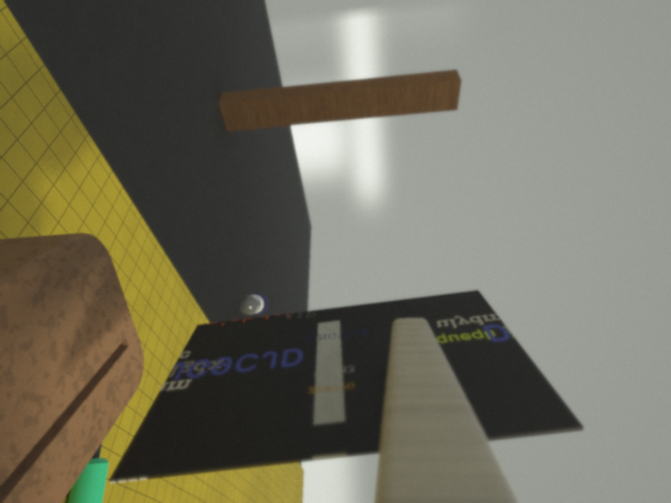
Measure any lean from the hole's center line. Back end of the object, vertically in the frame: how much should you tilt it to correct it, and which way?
4°, down
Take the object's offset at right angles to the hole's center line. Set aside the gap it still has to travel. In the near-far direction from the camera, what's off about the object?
It's too far from the camera.
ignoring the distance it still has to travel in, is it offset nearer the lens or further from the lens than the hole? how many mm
further from the lens, 7.6 mm
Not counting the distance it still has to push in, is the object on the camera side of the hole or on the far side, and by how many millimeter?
On the far side, 7.6 mm.
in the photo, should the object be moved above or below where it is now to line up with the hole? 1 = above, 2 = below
2
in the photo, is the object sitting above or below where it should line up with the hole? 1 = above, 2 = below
1
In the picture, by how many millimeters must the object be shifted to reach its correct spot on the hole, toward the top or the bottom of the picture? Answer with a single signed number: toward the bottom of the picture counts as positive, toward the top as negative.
+6.4 mm
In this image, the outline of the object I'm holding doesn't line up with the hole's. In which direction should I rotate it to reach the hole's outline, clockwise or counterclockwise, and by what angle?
Counterclockwise, 3°.
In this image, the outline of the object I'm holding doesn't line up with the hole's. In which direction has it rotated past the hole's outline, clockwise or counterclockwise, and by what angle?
Clockwise, 3°.
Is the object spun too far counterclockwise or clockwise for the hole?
Clockwise
